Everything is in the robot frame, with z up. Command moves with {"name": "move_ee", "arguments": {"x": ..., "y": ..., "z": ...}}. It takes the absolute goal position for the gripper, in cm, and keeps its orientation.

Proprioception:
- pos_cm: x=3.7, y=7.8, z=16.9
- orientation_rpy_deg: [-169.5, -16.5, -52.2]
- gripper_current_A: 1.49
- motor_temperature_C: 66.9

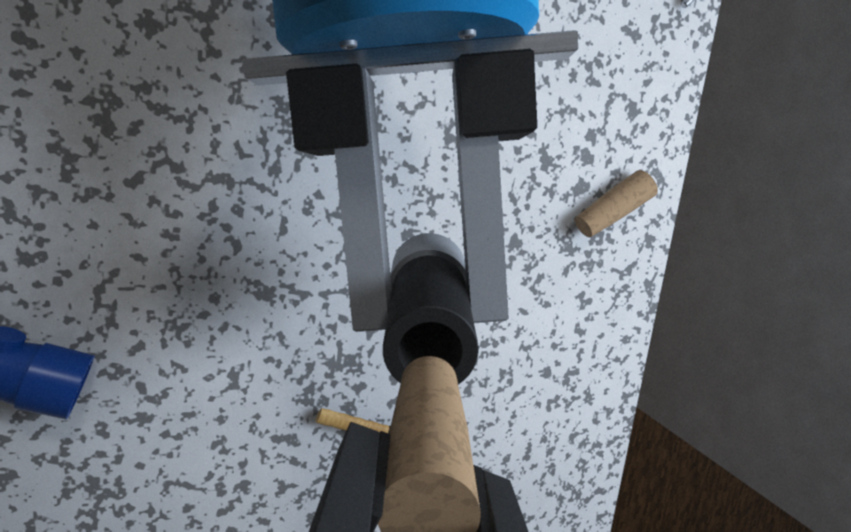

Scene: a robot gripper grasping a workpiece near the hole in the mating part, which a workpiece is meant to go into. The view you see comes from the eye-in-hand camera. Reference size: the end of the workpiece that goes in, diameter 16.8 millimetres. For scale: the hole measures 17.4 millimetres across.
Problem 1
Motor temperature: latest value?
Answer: 66.9 C
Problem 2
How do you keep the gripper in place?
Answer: {"name": "move_ee", "arguments": {"x": 3.7, "y": 7.8, "z": 16.9}}
